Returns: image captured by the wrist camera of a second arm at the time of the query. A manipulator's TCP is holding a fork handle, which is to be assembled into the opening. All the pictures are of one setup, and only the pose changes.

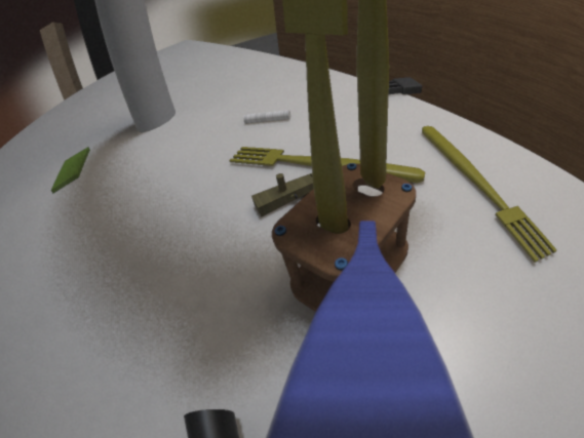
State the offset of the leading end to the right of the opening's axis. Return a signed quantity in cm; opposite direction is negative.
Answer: +0.20
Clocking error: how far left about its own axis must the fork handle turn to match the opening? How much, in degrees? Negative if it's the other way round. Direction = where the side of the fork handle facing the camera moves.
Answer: -14
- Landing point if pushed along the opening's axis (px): (373, 187)

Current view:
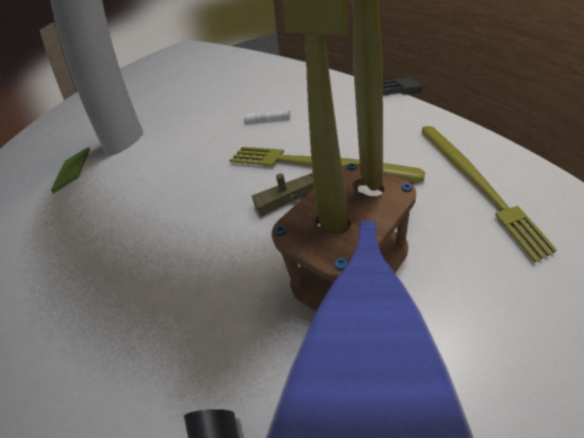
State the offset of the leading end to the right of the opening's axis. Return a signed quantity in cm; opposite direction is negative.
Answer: +0.15
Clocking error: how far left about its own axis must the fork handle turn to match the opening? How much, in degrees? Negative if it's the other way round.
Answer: -28
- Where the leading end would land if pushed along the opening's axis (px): (371, 187)

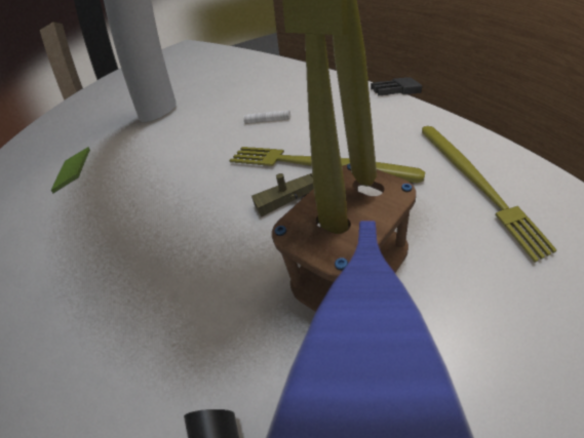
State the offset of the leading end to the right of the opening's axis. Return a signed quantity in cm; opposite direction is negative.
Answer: -0.13
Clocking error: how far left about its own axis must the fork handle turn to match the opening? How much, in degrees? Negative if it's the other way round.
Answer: -16
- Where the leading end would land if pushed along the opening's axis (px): (365, 192)

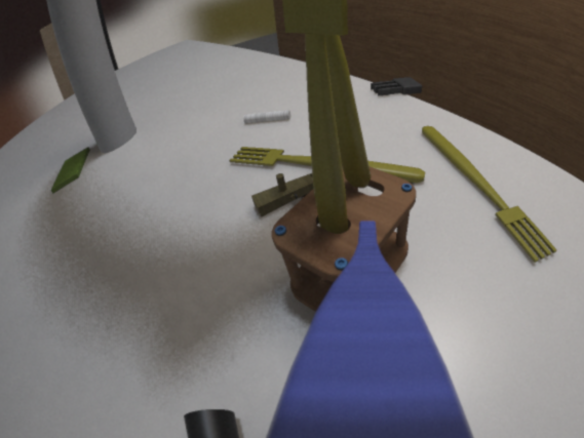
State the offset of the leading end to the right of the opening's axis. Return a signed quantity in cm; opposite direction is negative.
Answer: -0.35
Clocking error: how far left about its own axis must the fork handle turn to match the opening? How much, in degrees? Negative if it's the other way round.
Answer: 0
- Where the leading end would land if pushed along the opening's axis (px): (359, 186)

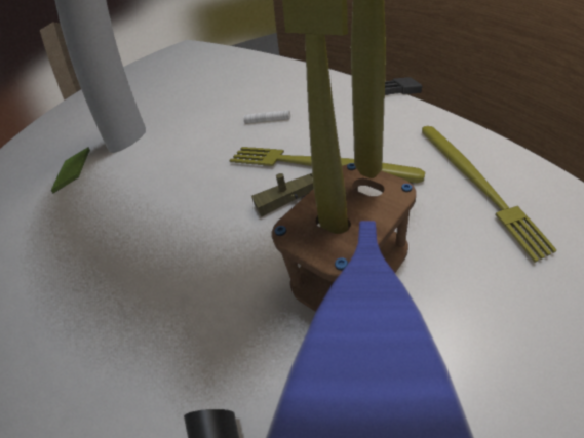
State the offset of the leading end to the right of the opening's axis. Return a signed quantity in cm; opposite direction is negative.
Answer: 0.00
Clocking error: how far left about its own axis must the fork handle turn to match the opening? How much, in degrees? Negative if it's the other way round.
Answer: 0
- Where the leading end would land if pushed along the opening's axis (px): (368, 186)
